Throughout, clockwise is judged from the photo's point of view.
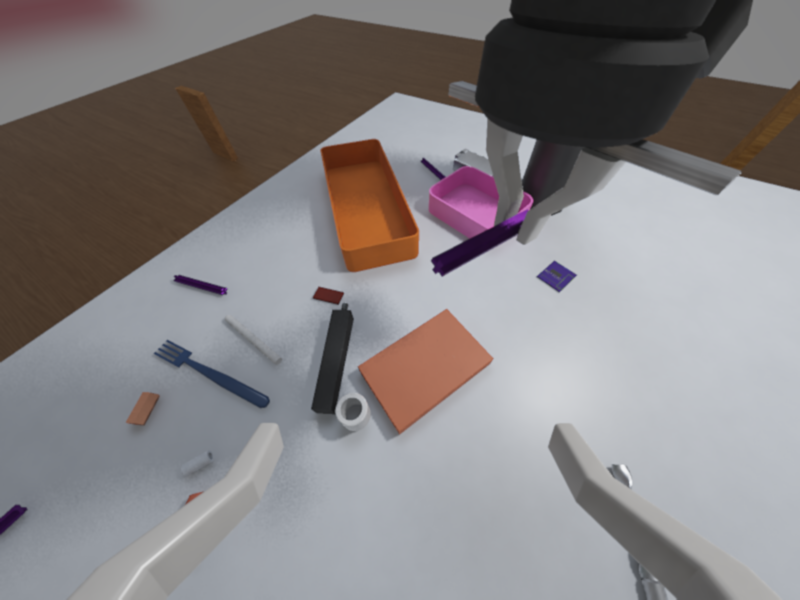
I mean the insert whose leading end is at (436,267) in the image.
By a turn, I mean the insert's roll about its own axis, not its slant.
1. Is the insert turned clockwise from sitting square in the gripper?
yes
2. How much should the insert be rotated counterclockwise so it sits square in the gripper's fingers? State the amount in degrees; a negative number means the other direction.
23
